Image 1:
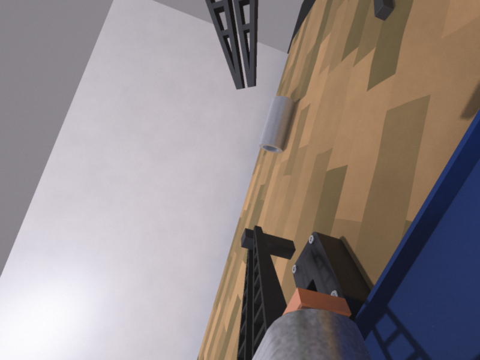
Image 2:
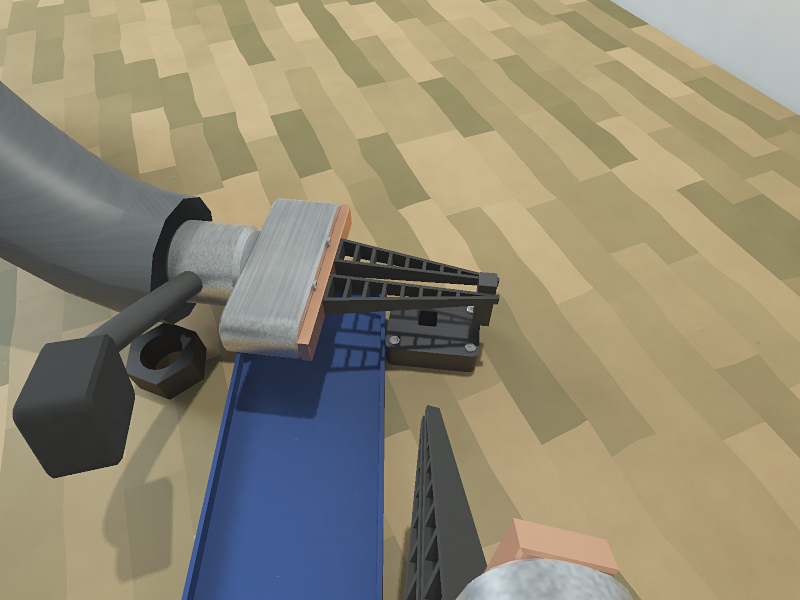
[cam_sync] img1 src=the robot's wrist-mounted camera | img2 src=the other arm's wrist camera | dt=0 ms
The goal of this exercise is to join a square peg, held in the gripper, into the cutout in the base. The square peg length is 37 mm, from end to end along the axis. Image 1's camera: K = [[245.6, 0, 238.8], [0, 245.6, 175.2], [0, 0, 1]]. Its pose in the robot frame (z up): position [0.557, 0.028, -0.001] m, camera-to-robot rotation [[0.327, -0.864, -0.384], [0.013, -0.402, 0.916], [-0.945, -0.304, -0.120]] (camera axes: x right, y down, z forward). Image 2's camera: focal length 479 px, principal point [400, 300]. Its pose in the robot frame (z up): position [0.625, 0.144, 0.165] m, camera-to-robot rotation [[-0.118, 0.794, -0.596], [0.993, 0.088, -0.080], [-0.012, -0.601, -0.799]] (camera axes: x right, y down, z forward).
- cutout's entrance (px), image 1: [311, 292]
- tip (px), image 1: [291, 250]
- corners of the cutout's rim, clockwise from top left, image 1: [312, 278], [317, 293], [309, 306], [305, 290]
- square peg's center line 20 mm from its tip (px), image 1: [265, 243]
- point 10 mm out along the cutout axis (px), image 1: [296, 288]
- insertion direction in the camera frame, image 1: [0.94, 0.30, 0.12]
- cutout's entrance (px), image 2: [427, 318]
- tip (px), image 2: [480, 319]
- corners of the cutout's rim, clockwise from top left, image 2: [419, 310], [437, 311], [436, 326], [418, 324]
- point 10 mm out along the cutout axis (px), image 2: [428, 308]
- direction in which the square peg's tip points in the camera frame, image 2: [0.02, 0.62, 0.79]
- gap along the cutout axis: 7 mm
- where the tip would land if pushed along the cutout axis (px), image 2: [479, 326]
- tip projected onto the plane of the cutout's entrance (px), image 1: [301, 253]
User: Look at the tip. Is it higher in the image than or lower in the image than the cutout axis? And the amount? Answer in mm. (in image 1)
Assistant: 22 mm higher
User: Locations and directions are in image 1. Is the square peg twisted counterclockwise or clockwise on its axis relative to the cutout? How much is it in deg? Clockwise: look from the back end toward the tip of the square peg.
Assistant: 0°
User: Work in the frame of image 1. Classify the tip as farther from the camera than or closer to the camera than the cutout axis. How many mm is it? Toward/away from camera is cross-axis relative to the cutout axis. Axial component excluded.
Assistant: 23 mm farther
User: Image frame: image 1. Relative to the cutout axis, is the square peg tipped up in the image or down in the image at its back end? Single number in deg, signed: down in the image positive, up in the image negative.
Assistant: +1
